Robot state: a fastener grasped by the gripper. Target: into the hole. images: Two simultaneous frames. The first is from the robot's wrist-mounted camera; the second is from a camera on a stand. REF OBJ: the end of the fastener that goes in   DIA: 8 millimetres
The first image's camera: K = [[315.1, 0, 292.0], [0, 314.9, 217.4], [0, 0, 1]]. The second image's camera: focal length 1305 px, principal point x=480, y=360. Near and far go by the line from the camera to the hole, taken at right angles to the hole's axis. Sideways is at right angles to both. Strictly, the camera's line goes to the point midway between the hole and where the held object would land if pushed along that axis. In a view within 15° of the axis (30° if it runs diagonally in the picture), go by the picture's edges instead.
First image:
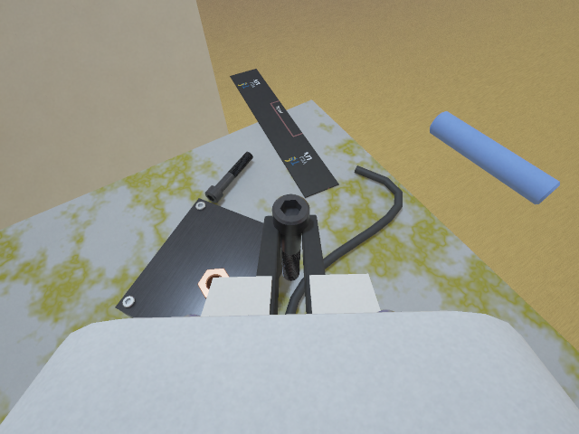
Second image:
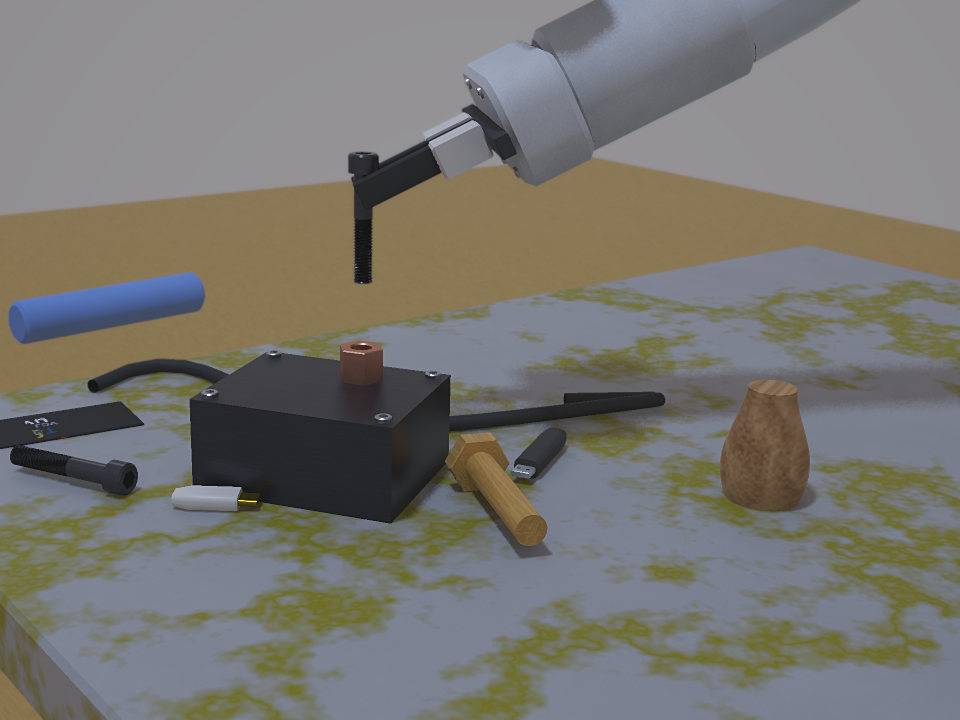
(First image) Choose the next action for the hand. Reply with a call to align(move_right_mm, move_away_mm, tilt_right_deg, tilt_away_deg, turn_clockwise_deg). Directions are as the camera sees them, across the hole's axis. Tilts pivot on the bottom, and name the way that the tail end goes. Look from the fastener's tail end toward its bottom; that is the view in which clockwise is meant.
align(-36.0, 16.3, -1, 0, 0)
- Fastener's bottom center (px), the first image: x=291, y=273
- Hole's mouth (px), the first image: x=214, y=282
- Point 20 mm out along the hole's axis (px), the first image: x=204, y=265
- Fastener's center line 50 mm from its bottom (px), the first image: x=290, y=212
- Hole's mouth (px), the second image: x=361, y=346
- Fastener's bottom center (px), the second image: x=363, y=282
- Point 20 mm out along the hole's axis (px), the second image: x=361, y=296
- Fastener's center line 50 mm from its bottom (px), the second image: x=363, y=160
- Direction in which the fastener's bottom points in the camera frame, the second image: [-0.03, 0.96, 0.28]
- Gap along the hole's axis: 16 mm
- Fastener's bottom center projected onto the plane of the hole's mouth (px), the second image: x=362, y=318
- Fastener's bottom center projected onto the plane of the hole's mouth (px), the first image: x=291, y=285
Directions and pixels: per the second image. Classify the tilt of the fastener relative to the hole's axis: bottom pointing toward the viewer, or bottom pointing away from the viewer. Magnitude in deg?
Toward, 1°
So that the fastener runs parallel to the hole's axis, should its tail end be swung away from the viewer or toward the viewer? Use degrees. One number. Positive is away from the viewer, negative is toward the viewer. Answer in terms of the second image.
-1
